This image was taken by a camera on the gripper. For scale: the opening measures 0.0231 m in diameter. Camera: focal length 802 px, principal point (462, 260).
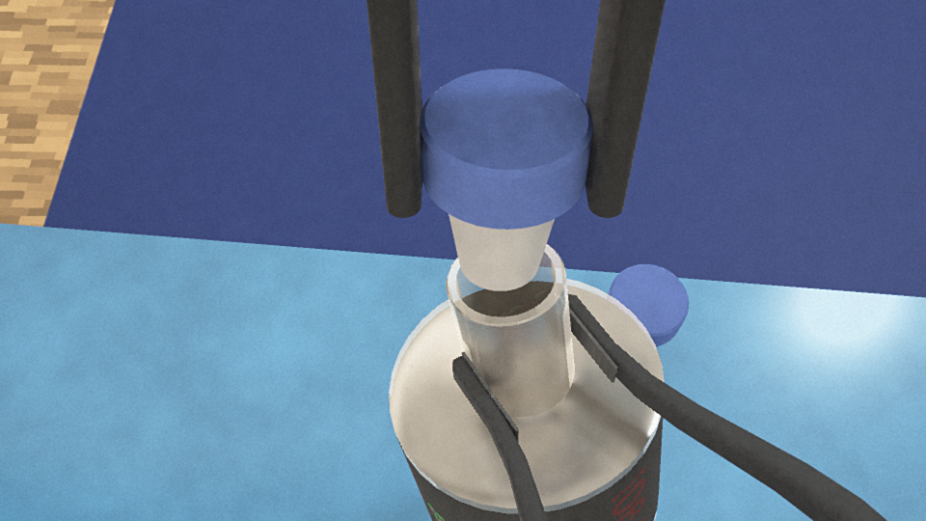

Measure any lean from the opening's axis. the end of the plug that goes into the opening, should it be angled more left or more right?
right

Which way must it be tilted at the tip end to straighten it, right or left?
right

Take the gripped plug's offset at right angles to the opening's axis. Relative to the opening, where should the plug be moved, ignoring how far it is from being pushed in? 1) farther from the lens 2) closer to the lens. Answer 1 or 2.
1

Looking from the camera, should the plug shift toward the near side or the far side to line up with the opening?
Far side

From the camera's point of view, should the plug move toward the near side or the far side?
Toward the far side.
